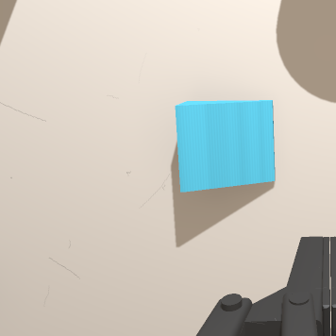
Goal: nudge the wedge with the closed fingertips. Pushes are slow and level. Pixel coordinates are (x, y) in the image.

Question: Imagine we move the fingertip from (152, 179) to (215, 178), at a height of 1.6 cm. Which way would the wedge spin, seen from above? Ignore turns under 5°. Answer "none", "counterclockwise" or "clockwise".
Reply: counterclockwise
